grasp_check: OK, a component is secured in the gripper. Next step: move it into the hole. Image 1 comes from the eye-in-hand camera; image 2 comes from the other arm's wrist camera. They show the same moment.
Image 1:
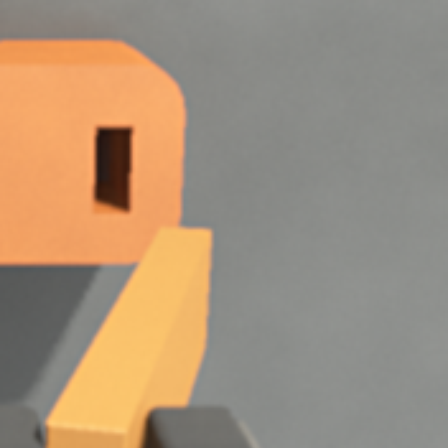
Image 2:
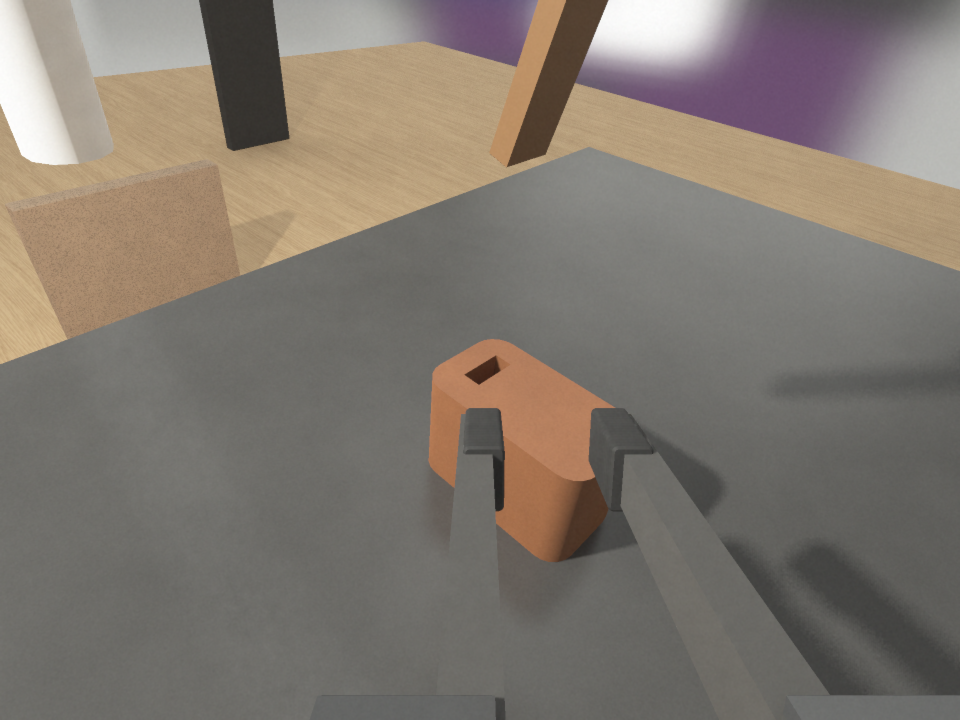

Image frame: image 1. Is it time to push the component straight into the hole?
Not yet. Tilt the component's back end 16° to the right, pivoting on its tip. Shift the component 1.5 mm toward the top of the picture. Then guide it straight in.
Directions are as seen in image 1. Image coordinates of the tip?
(183, 286)
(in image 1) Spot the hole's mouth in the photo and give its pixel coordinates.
(112, 170)
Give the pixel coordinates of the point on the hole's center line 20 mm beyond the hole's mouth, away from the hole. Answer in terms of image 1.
(126, 191)
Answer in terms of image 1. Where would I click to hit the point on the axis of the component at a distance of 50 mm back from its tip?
(134, 401)
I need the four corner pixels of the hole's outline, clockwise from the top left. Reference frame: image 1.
(95, 126), (133, 125), (130, 213), (92, 213)
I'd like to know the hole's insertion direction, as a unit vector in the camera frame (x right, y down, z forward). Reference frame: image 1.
[0.00, -0.27, 0.96]
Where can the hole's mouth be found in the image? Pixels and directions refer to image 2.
(487, 369)
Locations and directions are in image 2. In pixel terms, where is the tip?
(517, 154)
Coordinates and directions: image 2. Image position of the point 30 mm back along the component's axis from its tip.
(557, 45)
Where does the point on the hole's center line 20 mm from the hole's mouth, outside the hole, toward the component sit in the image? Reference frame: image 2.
(493, 325)
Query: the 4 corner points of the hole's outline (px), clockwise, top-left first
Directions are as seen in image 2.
(464, 374), (496, 355), (510, 364), (478, 385)
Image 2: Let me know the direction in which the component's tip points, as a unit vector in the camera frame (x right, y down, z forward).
[-0.27, 0.61, 0.75]
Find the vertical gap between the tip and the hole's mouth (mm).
78.3 mm
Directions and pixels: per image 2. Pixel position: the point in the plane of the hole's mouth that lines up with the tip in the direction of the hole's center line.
(490, 367)
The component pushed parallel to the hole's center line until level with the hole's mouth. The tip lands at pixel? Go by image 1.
(112, 177)
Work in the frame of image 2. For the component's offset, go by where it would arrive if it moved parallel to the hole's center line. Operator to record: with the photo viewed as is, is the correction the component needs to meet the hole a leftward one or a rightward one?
Leftward
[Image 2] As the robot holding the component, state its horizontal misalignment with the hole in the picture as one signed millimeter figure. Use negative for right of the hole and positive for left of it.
-0.9 mm
